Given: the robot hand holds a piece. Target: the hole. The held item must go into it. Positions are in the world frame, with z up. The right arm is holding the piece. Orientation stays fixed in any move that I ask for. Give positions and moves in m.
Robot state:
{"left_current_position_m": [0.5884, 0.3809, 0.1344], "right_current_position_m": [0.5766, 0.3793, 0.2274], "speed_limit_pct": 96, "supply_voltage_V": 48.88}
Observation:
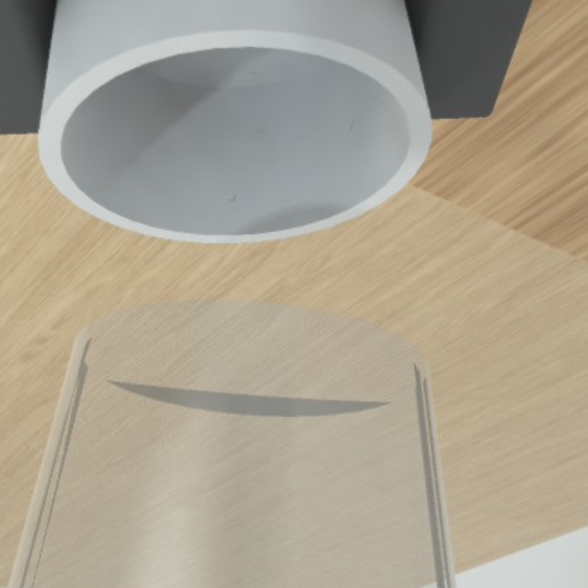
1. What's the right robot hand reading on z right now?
0.2274

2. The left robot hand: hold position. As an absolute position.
[0.5884, 0.3809, 0.1344]

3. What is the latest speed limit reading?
96%
